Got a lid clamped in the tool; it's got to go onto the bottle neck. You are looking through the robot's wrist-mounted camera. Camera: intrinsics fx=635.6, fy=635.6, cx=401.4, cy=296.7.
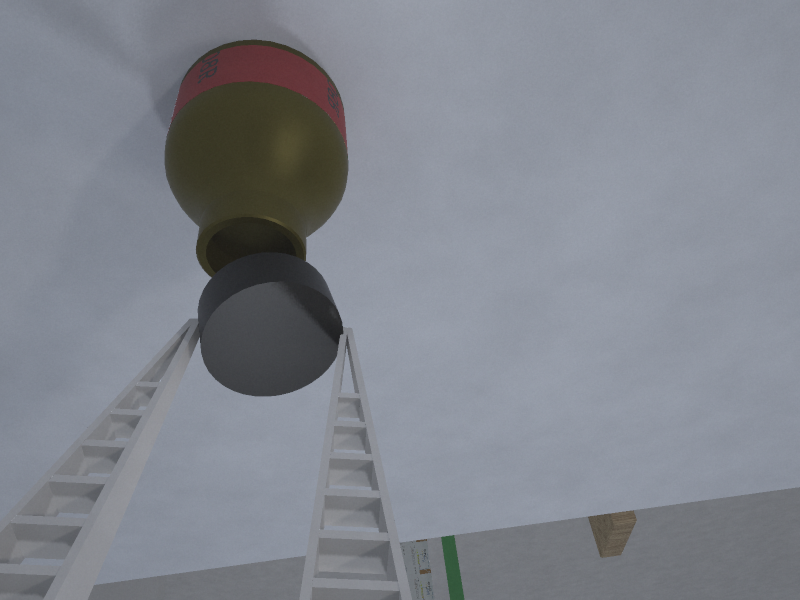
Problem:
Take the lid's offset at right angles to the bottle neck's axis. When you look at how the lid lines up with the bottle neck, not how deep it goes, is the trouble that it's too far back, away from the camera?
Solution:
Yes
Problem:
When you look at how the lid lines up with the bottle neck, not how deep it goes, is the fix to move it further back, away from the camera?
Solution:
No
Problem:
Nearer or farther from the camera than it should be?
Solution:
farther
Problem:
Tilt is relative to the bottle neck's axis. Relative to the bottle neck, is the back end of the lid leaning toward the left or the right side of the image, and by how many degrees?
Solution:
Toward the right side, 9 degrees
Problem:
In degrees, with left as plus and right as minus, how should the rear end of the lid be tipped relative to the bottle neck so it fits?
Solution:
+9°
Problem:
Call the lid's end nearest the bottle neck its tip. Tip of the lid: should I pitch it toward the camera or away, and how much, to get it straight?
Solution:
Toward, 16°
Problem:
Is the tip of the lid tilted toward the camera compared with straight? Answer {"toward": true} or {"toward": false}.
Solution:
{"toward": false}
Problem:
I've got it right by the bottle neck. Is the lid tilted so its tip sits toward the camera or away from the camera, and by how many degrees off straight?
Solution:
Tip away from the camera, 16°
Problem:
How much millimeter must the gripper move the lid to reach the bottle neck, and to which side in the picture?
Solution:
5 mm to the left
